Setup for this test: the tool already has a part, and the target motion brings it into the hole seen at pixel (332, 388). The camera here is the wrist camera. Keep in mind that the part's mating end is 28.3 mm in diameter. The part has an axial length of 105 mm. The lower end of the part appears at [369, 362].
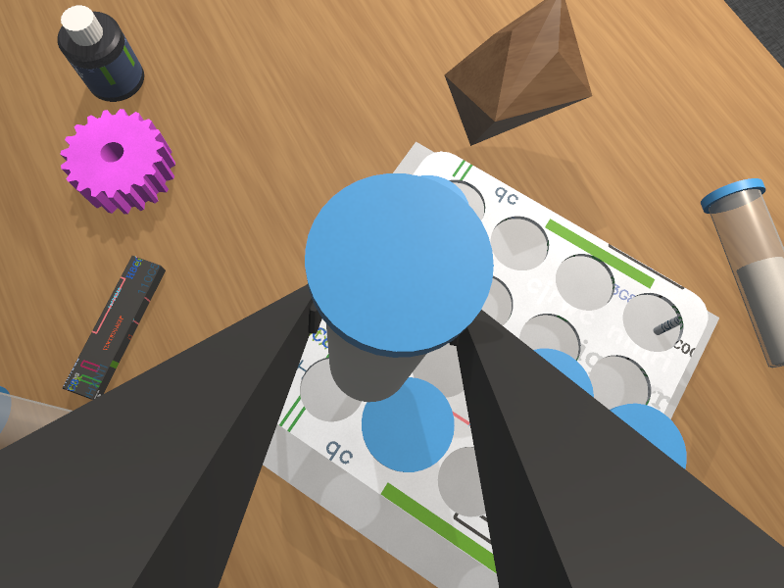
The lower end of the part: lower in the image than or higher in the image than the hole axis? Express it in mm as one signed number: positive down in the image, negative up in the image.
0
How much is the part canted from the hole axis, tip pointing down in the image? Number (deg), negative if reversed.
-1
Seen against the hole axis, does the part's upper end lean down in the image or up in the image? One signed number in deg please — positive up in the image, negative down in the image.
-1
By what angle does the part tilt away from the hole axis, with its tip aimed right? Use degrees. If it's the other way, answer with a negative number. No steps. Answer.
-3
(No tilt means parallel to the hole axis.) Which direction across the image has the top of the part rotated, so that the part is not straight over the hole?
Right
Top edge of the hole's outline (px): [333, 357]
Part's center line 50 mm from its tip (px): [379, 329]
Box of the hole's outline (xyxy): [299, 357, 364, 421]
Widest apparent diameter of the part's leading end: 72 px
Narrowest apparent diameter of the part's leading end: 71 px
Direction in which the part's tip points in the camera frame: [-0.09, 0.29, 0.95]
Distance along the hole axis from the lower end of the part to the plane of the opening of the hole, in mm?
Unclear when looking along the axis: probably 62 to 91 mm. A look from the side would settle it.
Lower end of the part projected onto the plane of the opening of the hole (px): [370, 389]
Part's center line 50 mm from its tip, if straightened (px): [369, 327]
